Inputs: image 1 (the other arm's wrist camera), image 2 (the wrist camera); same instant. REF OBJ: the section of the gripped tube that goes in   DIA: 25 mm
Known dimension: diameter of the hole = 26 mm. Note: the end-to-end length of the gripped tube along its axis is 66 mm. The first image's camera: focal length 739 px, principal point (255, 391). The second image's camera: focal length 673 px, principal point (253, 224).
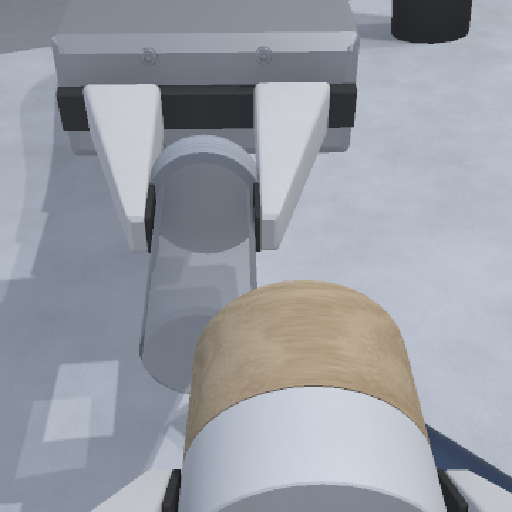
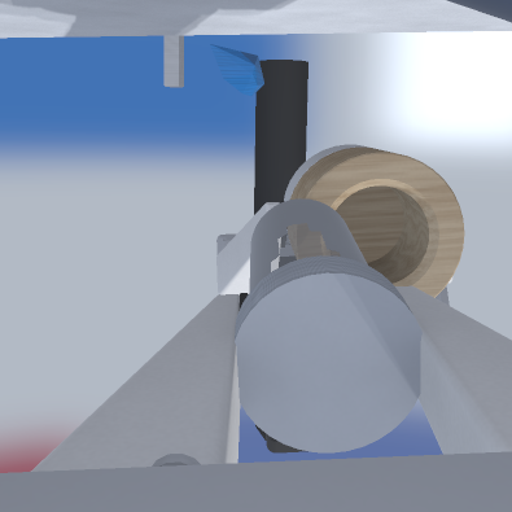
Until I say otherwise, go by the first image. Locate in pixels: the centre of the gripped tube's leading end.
(199, 356)
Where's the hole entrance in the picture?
(299, 369)
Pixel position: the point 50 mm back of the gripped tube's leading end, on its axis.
(204, 220)
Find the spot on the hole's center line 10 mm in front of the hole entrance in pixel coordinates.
(297, 339)
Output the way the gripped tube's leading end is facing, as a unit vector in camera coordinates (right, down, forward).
[0.03, 0.72, -0.69]
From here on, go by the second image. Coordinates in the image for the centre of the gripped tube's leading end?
(301, 247)
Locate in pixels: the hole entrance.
(380, 237)
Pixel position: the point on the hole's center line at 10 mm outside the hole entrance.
(388, 245)
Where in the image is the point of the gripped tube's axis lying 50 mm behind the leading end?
(319, 326)
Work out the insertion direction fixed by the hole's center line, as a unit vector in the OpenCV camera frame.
[-0.02, -0.16, 0.99]
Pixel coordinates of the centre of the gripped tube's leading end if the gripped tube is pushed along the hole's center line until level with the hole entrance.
(299, 244)
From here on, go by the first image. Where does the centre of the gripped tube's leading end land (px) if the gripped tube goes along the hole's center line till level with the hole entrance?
(199, 366)
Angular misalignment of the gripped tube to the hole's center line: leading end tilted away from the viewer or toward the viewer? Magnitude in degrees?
Away, 5 deg
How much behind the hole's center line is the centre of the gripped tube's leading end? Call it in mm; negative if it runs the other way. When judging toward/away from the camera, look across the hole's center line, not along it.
-0.4
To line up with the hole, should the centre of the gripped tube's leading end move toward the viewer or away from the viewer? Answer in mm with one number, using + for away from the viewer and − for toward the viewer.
0.4
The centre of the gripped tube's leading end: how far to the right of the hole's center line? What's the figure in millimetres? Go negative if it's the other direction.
-20.4
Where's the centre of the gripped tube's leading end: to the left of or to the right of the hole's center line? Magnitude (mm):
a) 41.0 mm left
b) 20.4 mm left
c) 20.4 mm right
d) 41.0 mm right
b
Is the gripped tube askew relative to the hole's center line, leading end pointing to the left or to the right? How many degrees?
Right, 2 deg
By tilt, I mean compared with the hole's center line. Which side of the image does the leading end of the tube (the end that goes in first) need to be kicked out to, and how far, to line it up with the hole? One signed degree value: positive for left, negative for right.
2°
